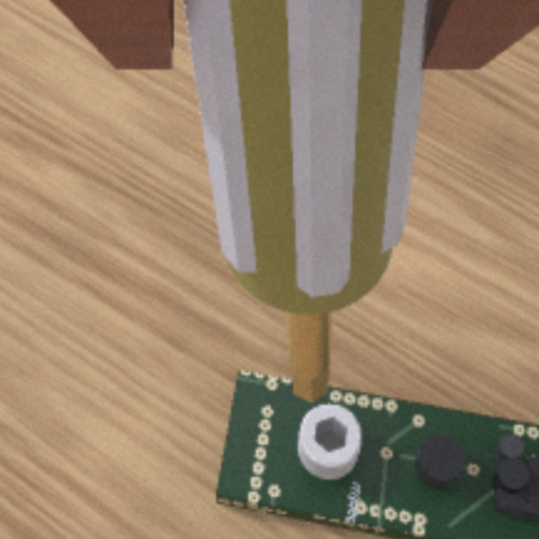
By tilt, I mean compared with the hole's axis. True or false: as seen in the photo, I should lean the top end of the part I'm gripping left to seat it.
False
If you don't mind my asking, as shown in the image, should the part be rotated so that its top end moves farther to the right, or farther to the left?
Its top end should move 3° farther to the right.
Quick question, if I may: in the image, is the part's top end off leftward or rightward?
It is off 3° leftward.
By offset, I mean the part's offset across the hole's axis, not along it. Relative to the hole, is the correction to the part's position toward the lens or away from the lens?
Away from the lens
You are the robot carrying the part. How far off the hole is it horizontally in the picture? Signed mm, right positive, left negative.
-4.3 mm
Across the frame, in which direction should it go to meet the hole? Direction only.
right
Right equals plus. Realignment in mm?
4.3 mm
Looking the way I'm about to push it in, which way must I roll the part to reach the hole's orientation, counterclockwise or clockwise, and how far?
Clockwise, 11°.
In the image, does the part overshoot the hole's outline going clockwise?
No.
